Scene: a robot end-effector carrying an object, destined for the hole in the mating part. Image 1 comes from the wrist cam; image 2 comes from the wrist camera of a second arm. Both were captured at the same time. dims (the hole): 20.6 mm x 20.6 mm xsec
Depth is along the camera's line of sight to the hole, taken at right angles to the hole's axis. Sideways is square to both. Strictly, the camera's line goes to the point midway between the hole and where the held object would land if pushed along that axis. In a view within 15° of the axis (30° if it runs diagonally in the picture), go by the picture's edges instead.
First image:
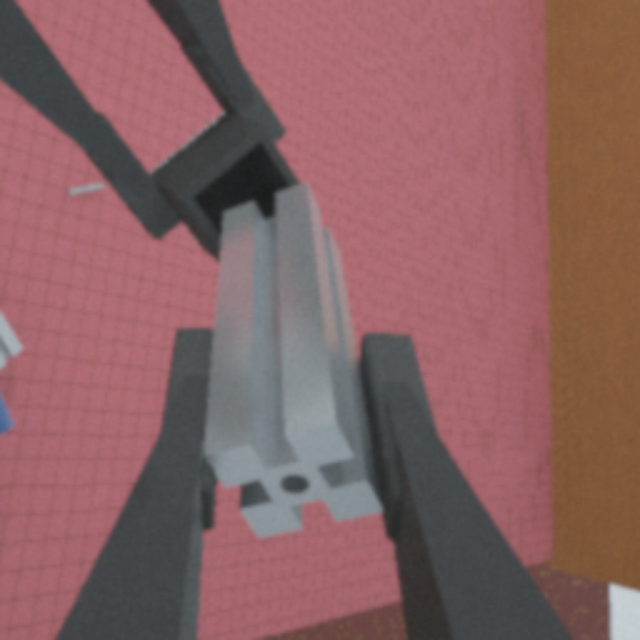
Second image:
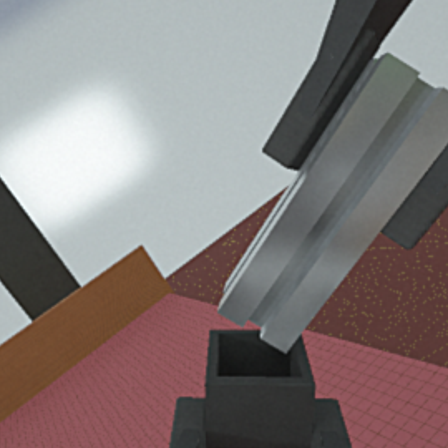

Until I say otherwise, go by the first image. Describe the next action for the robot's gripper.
Tilt the object's rear end 28 degrees up in the image and 14 degrees farther from the camera, pivoting on its tip. Turn it 6 degrees counterclockwise, as seen from its rear end. Shift the object 2 mm up in the image and 7 mm closer to the camera. Then guide it straight in.

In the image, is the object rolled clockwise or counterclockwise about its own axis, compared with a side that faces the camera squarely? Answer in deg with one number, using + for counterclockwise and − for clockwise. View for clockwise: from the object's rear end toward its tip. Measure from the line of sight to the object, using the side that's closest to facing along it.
20

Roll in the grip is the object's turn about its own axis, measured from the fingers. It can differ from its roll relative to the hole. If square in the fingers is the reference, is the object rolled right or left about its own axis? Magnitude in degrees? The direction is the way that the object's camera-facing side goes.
left, 24 degrees
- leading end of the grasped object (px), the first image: x=282, y=231
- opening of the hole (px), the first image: x=250, y=202
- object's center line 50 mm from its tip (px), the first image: x=290, y=401
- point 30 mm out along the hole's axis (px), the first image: x=318, y=240
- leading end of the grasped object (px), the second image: x=253, y=315
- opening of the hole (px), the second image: x=257, y=353
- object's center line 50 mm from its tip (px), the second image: x=371, y=148
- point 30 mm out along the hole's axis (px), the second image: x=259, y=244
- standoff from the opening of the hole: 7 mm
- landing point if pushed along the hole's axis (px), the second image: x=253, y=339
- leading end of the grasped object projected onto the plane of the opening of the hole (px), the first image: x=267, y=222

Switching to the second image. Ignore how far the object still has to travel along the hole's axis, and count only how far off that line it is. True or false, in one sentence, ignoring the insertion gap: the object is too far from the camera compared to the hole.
True, it is too far from the camera.

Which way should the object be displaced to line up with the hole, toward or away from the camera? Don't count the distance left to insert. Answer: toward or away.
toward
